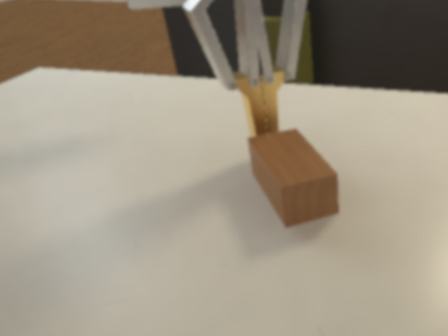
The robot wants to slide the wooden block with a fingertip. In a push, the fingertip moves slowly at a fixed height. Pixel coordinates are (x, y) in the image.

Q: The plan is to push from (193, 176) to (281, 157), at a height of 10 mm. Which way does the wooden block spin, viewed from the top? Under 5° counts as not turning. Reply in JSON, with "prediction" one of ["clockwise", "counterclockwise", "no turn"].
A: {"prediction": "clockwise"}

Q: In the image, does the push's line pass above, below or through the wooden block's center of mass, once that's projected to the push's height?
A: Above it

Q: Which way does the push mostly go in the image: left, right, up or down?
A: right
